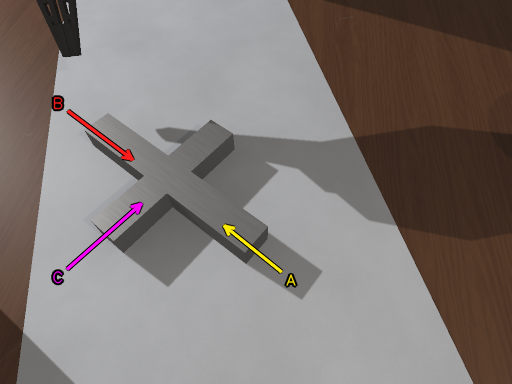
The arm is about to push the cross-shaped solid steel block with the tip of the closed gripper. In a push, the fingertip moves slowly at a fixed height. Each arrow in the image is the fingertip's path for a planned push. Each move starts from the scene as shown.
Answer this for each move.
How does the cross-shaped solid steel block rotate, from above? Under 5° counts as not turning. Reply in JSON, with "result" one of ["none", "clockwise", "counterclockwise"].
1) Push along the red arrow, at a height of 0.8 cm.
{"result": "none"}
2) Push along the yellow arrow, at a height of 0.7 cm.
{"result": "none"}
